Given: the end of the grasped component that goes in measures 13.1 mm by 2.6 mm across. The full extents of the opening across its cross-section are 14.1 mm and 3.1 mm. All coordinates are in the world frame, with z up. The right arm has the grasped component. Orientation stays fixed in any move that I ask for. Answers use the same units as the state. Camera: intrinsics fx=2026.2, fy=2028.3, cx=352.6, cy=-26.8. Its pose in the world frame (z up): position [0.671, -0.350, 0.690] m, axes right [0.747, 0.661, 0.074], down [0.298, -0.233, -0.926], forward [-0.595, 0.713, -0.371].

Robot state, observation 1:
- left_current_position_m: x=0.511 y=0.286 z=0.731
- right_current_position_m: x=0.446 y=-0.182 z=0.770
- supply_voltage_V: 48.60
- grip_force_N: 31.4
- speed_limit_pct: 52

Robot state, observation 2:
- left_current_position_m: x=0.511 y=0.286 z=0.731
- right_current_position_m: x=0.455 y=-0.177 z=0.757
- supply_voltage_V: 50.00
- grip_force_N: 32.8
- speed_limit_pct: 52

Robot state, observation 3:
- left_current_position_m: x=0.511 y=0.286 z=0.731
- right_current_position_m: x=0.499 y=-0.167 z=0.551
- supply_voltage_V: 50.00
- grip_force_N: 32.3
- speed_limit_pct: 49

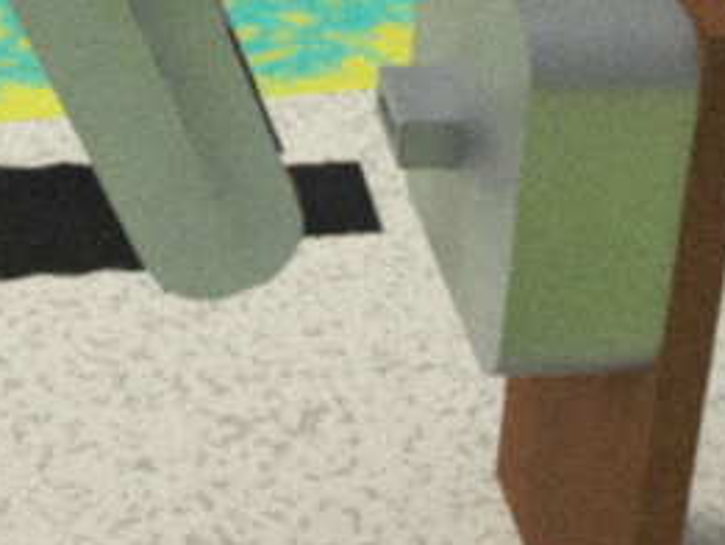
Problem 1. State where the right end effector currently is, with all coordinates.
x=0.499 y=-0.167 z=0.551

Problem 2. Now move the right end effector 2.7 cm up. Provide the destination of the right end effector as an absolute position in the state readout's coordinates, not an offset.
x=0.499 y=-0.167 z=0.578
